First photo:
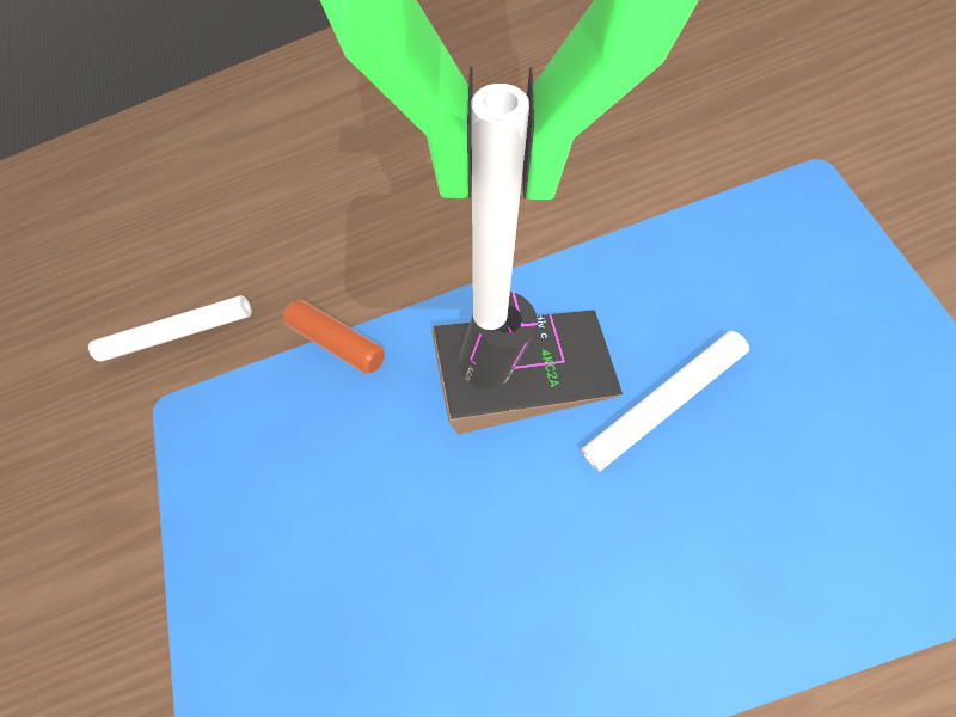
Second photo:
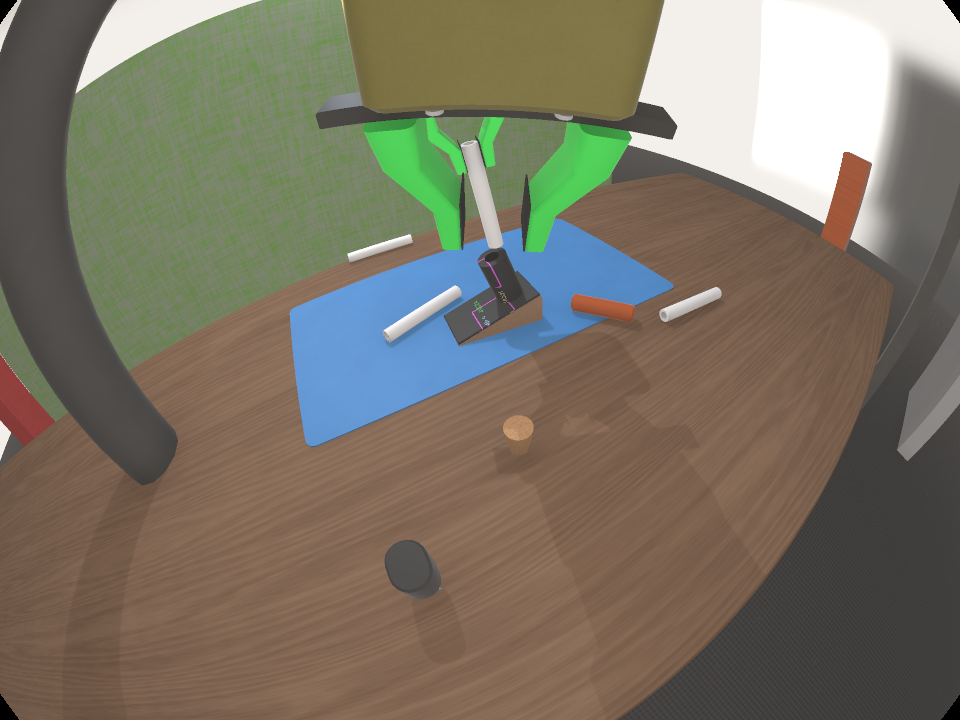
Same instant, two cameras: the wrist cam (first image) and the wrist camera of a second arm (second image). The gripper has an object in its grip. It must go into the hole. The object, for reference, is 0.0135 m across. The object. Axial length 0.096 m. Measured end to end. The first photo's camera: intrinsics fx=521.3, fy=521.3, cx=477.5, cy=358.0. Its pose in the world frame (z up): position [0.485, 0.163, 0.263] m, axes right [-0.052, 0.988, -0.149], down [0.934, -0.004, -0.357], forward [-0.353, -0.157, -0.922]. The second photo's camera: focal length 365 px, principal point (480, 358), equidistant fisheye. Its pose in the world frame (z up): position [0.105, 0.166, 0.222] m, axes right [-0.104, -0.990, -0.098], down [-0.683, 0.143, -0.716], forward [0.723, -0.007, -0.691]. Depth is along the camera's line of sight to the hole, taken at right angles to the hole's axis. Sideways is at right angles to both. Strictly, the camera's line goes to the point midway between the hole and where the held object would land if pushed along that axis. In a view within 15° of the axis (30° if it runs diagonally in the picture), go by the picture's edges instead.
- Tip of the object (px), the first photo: (490, 314)
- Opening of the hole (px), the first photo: (505, 318)
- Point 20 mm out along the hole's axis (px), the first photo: (517, 292)
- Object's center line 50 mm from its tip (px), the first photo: (494, 231)
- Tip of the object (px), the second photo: (495, 244)
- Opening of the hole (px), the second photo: (491, 256)
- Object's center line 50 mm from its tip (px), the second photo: (482, 194)
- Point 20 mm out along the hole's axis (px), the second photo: (482, 239)
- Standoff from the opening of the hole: 7.9 mm
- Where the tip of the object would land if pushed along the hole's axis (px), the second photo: (499, 251)
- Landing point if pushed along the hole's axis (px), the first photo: (486, 324)

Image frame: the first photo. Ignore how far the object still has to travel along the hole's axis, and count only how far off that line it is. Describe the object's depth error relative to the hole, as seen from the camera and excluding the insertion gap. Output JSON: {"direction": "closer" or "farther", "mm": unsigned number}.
{"direction": "closer", "mm": 6.3}

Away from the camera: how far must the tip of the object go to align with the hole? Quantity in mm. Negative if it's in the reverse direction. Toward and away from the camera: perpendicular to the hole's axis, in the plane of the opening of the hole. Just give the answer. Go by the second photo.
-3.4

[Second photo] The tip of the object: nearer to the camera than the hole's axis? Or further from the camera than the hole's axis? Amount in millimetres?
Further, 3.4 mm
